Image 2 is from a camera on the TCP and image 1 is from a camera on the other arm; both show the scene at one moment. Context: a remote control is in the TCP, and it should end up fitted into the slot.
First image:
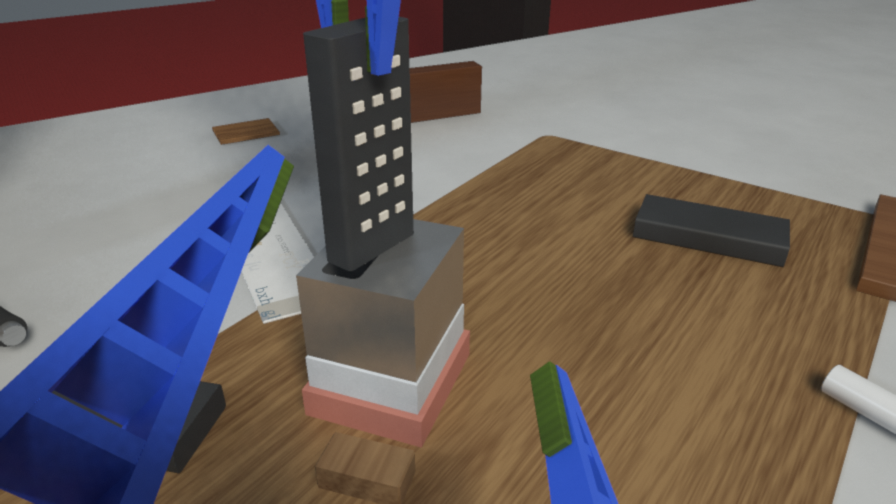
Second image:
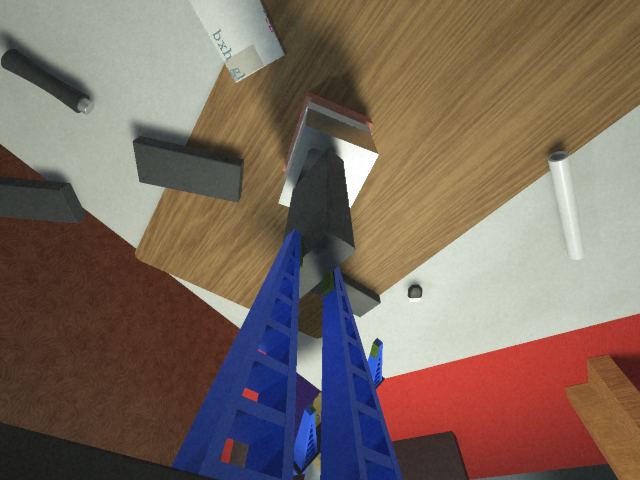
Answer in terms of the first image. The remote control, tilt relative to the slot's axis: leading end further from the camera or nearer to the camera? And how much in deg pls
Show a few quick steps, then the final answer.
If it were straight, the remote control would be seen about 59° from end-on
It's seen about 60° from end-on
Its tail end leans 60 - 59 = 1° further from the camera, so its leading end points nearer to the camera
Final answer: 1 degree nearer
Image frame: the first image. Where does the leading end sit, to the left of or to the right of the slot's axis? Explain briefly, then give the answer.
Leading end at [371, 246], slot at [361, 250]
Gap along the axis ≈ 0.3 mm
Pushed straight in, it lands at [371, 247]
Its miss has a component of 10.3 px to the right
Scale that way ≈ 2.38 px/mm
Offset = 10.3 / 2.38 = 4.3 mm
Final answer: right
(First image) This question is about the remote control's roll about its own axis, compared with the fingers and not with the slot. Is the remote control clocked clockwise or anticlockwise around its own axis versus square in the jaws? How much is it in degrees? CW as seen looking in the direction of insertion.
5 degrees anticlockwise
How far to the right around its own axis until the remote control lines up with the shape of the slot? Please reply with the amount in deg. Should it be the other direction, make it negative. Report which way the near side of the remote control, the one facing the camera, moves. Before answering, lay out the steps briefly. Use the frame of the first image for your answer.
Across its leading end, its midline runs from [359, 241] to [384, 252]
Matched to the slot, that would run from [356, 243] to [387, 249]
So it's rolled about 18° to the left
Final answer: 18
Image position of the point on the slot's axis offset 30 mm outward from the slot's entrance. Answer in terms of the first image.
[356, 185]
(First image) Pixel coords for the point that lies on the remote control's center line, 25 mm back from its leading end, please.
[368, 193]
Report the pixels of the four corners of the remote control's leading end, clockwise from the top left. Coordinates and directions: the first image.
[324, 260], [390, 223], [415, 233], [350, 272]
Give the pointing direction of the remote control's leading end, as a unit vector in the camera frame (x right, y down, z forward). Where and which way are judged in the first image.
[0.00, 0.85, 0.52]
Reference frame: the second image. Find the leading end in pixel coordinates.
[317, 176]
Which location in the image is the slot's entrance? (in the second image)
[311, 179]
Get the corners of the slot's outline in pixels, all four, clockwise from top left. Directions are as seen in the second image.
[310, 146], [334, 156], [312, 208], [290, 200]
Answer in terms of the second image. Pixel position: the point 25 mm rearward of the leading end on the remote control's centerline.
[316, 194]
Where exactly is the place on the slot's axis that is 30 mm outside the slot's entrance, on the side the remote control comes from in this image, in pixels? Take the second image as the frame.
[309, 202]
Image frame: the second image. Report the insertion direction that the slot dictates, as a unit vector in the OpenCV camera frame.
[0.01, -0.62, 0.78]
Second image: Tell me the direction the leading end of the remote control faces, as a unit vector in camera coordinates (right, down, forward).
[0.01, -0.61, 0.79]
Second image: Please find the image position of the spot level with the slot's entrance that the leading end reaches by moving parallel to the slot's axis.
[317, 176]
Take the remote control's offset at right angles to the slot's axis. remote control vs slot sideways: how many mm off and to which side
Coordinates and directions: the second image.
3.9 mm, right
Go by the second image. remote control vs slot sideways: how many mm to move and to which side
3.9 mm, left
